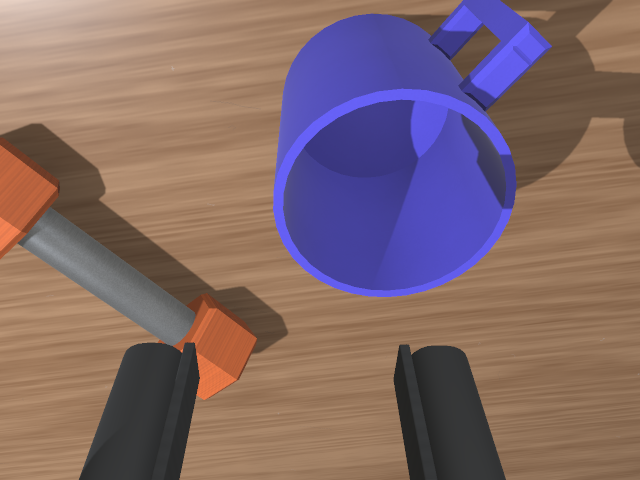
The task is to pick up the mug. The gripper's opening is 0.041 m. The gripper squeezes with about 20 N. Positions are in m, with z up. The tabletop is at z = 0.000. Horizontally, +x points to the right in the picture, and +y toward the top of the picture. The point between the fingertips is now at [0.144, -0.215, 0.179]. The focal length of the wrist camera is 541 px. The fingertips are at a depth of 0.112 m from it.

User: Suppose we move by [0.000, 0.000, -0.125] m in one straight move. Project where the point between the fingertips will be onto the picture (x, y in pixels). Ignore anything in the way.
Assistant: [301, 118]

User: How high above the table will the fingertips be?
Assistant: 0.054 m

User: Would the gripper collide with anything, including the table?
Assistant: No.

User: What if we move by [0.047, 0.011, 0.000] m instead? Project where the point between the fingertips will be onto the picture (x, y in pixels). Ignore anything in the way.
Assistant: [536, 319]

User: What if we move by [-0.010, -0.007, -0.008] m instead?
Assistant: [256, 354]

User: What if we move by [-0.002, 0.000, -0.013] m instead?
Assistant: [289, 317]

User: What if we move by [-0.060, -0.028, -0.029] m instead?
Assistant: [86, 351]

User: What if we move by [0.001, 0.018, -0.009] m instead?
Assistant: [301, 264]

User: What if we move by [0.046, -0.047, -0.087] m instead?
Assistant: [421, 270]

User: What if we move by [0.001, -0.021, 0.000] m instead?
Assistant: [305, 422]

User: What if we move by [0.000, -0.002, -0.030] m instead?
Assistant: [299, 275]
